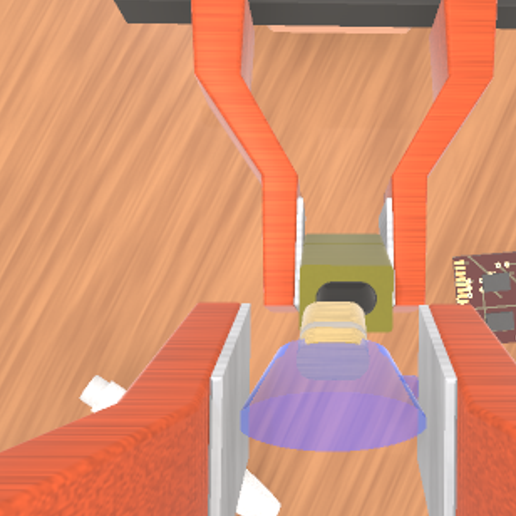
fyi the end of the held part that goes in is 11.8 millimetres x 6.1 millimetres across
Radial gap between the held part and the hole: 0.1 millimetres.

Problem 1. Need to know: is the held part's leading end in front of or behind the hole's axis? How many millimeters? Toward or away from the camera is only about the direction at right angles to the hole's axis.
In front, 0.7 mm
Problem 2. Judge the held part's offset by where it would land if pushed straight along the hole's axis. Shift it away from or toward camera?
Away
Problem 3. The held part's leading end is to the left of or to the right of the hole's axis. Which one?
Left
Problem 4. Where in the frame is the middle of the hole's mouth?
(346, 298)
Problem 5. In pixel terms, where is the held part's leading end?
(333, 316)
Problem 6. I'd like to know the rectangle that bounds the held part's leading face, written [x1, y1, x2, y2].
[304, 301, 362, 332]
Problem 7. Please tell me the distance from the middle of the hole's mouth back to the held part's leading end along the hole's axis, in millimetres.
11.9 mm
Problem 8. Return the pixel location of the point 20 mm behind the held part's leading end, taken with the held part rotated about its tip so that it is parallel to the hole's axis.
(335, 361)
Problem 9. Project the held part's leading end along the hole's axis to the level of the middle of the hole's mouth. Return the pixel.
(332, 296)
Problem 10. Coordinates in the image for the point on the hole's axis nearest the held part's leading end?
(348, 319)
